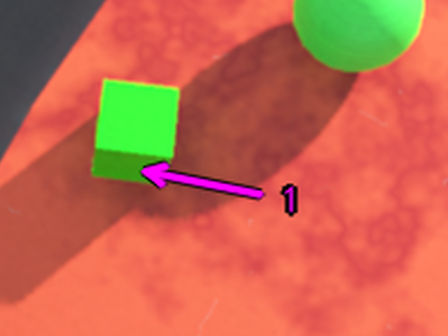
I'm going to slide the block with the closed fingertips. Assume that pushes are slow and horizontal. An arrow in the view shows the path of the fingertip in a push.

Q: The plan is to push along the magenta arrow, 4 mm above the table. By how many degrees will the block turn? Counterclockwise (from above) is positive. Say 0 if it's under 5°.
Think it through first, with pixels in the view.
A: The push goes from [259, 194] to [146, 171].
In the view, it goes mostly left.
The center of mass is at [134, 133]. Projected to the push's height, it's at [131, 143].
The push's line passes below the center of mass.
Pushing left, below the center of mass, turns it clockwise.
Answer: -36
